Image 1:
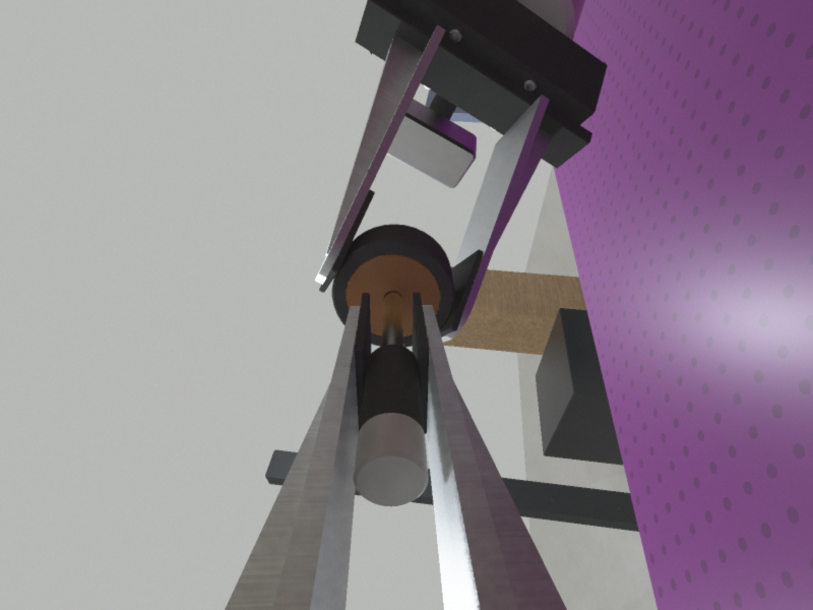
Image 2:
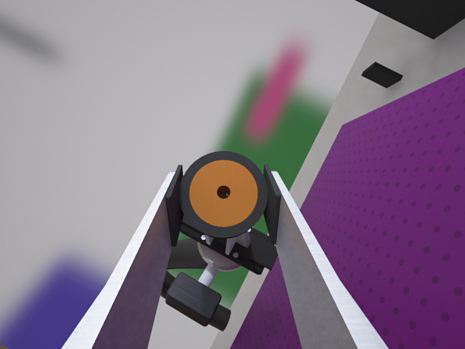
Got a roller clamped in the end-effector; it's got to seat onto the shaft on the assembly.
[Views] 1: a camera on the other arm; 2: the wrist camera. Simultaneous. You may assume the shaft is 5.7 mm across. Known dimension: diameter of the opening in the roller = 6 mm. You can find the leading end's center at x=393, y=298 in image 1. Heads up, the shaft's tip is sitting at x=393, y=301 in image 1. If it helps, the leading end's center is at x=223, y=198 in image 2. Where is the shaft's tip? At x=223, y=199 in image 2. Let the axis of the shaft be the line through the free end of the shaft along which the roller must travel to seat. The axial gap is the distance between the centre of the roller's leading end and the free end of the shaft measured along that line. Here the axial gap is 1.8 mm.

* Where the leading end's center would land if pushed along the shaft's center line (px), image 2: x=223, y=199
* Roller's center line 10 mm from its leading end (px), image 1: x=394, y=284
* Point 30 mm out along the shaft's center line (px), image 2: x=223, y=177

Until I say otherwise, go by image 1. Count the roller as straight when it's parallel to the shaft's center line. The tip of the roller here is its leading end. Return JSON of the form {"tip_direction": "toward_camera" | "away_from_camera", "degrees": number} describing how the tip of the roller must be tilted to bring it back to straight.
{"tip_direction": "toward_camera", "degrees": 5}

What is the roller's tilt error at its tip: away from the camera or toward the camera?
The tip is off by 5° away from the camera.
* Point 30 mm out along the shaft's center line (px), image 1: x=393, y=268
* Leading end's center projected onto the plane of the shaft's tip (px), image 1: x=393, y=301
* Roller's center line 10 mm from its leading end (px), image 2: x=223, y=194
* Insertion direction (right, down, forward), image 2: [-0.03, 0.38, 0.93]
